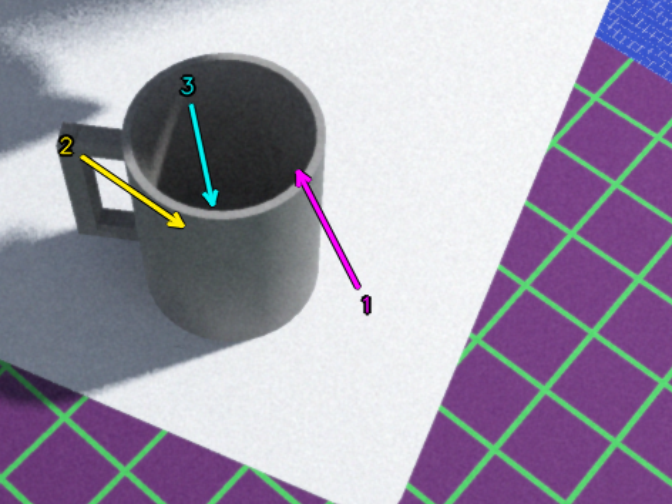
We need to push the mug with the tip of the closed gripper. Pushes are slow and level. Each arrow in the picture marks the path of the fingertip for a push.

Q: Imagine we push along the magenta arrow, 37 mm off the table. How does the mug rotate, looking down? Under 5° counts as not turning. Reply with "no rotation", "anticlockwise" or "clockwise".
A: anticlockwise
